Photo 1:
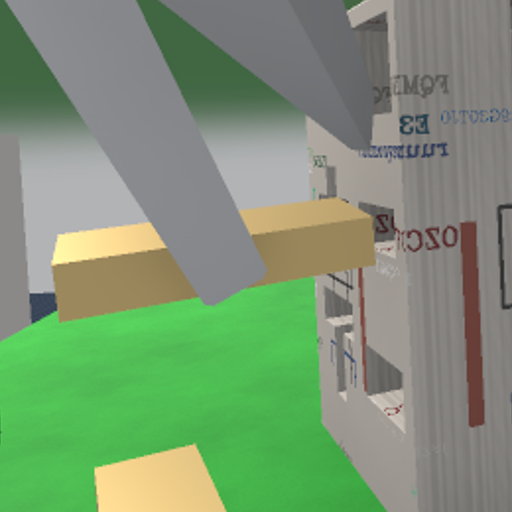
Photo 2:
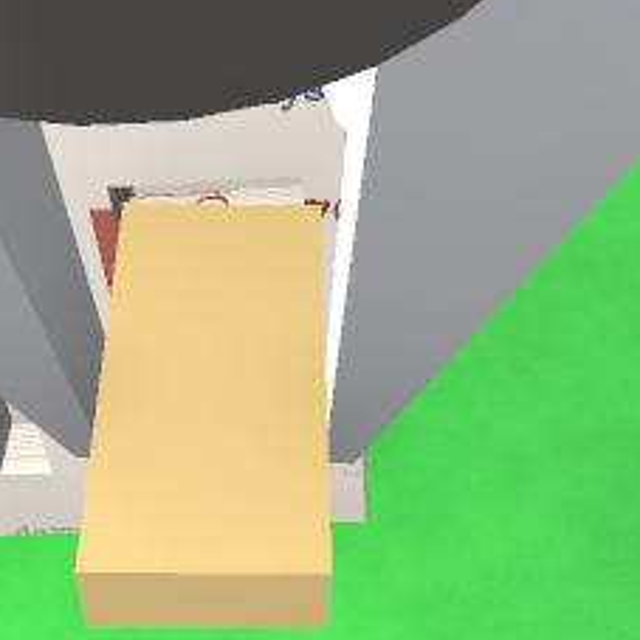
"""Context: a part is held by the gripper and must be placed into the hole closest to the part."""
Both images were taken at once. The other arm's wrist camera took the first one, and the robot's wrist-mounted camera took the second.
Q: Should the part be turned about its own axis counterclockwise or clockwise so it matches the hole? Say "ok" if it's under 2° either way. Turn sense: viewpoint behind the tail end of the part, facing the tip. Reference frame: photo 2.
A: Counterclockwise

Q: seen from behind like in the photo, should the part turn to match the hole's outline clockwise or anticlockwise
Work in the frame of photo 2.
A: anticlockwise

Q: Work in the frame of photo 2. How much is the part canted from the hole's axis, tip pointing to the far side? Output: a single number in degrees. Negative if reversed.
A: -3

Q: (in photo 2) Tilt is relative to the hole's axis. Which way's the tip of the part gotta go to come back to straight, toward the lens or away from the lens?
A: Away

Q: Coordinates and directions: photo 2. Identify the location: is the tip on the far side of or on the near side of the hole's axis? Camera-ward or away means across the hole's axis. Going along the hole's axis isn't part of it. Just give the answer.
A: Near side

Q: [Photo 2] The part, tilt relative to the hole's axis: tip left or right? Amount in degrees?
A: Left, 1°
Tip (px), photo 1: [355, 228]
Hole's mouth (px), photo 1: [375, 228]
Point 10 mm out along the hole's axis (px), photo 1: [340, 231]
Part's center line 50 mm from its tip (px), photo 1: [150, 260]
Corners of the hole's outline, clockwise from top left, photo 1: [358, 201], [393, 209], [396, 258], [360, 244]
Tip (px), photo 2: [223, 235]
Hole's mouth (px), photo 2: [208, 214]
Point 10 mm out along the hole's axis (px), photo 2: [205, 253]
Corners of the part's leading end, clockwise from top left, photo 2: [122, 202], [321, 205], [318, 265], [129, 263]
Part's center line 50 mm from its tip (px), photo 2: [211, 482]
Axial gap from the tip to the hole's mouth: 6.6 mm
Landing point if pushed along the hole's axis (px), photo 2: [225, 209]
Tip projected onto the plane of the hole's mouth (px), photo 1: [378, 226]
